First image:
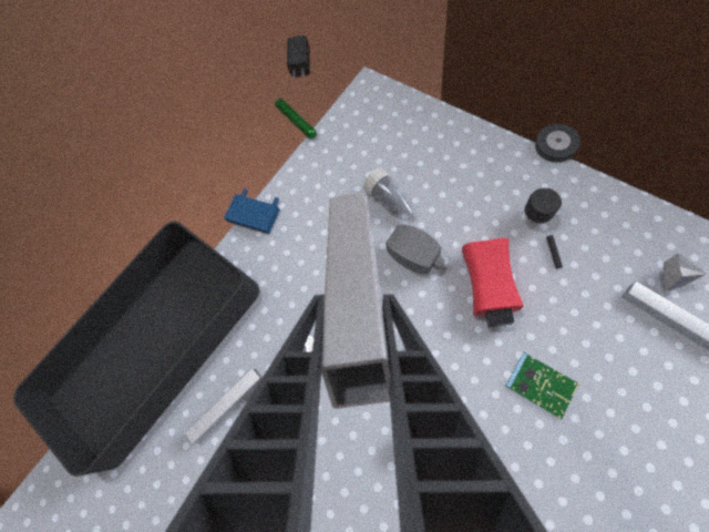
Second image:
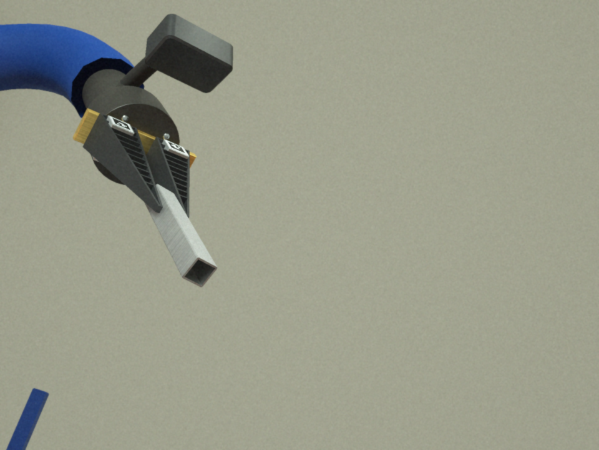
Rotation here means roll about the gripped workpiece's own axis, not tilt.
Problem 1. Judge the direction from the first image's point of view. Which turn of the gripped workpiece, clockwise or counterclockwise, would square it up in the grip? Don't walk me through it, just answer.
Clockwise
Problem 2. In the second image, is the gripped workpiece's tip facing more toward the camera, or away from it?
Toward
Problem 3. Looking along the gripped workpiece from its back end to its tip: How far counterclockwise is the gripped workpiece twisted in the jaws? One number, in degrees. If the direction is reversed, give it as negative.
9
